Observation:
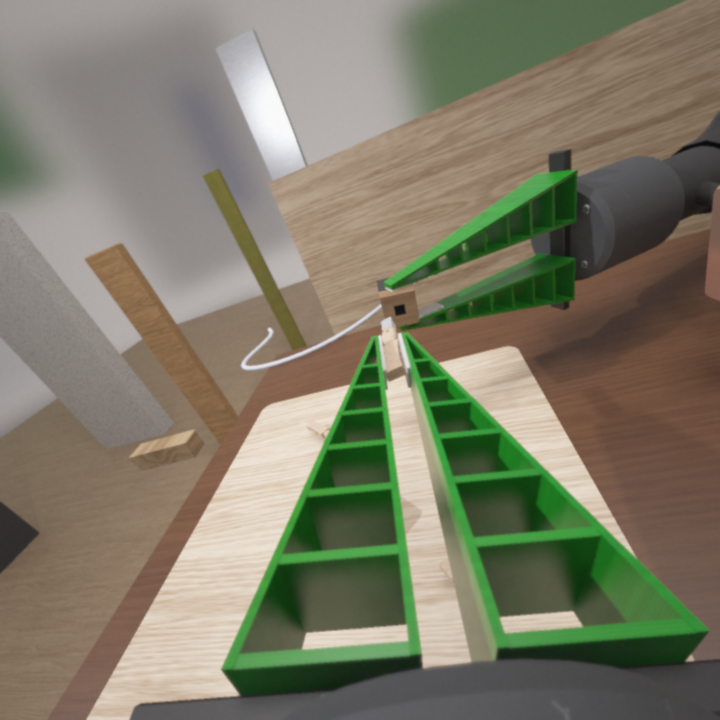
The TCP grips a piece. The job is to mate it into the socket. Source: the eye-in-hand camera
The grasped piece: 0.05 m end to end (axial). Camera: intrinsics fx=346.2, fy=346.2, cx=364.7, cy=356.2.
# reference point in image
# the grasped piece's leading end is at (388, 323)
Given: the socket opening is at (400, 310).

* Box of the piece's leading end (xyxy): [381, 316, 395, 329]
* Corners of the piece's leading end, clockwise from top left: (381, 321), (390, 316), (395, 324), (386, 329)
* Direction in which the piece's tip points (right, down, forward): [0.00, -0.49, 0.87]
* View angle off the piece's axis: 24.3°
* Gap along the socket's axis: 0.013 m
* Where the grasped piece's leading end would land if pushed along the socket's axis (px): (386, 314)

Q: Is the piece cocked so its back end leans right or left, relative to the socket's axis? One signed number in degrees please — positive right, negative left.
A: -1.4

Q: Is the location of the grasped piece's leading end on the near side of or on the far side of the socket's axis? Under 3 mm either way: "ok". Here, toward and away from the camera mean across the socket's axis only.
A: ok

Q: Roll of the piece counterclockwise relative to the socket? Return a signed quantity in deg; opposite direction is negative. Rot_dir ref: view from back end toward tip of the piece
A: 16.0

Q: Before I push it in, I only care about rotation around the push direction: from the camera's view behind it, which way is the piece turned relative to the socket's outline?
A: Counterclockwise

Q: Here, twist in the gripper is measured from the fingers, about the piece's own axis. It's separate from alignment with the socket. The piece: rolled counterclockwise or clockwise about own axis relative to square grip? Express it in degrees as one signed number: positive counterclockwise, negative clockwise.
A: 22.8
